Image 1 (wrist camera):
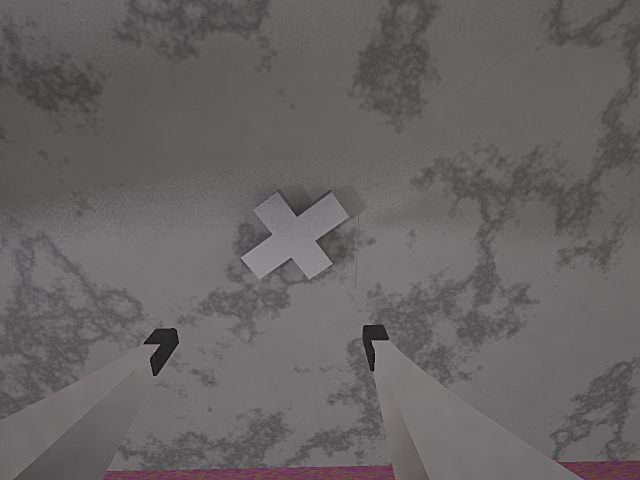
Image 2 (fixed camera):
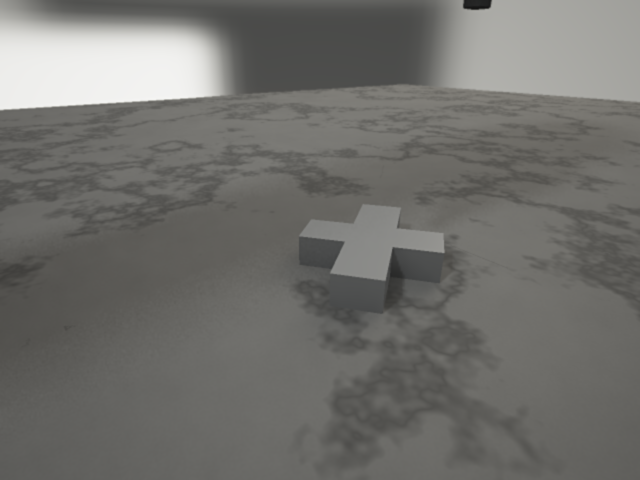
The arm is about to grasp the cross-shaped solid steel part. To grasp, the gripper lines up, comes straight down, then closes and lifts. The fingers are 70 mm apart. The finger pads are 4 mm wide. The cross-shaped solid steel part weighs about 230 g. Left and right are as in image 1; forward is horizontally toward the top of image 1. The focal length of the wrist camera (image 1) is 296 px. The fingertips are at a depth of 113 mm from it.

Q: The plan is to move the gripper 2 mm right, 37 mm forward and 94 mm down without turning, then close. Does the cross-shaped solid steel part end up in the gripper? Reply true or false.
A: false

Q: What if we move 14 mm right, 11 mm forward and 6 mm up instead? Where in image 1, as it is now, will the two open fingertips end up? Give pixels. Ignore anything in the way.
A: (205, 320) and (404, 317)

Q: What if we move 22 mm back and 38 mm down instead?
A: (216, 327) and (349, 324)

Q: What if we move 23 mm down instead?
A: (200, 303) and (354, 301)

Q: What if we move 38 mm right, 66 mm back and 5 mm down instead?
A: (286, 448) and (435, 444)

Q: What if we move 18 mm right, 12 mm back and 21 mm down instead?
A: (242, 328) and (393, 325)

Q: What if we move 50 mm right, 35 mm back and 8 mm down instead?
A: (311, 390) and (467, 386)

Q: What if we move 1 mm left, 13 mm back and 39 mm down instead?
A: (212, 311) and (347, 309)
